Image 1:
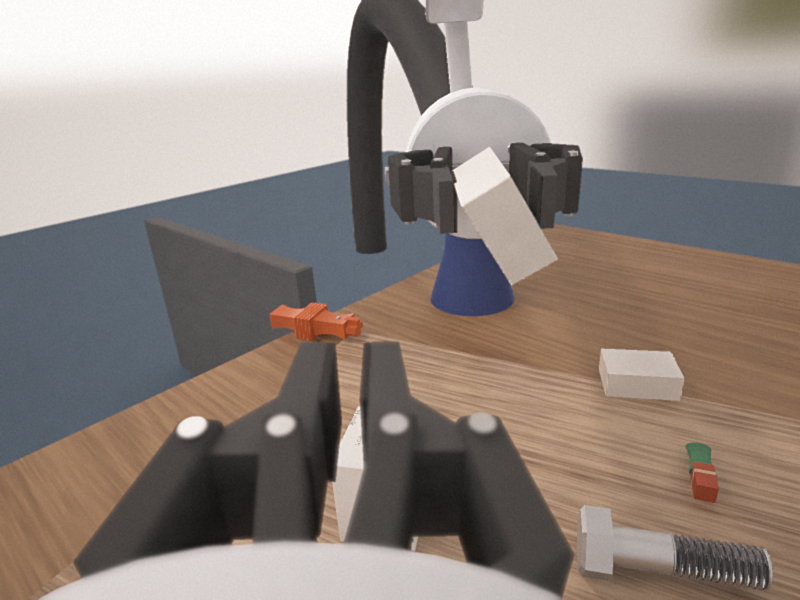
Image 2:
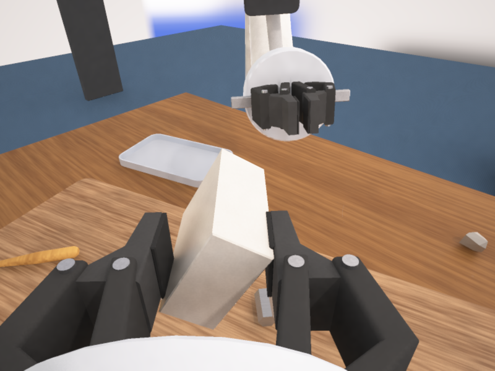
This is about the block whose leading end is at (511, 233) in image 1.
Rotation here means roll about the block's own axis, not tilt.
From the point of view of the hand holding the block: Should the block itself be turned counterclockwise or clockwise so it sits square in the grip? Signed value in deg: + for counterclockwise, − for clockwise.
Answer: 30.4
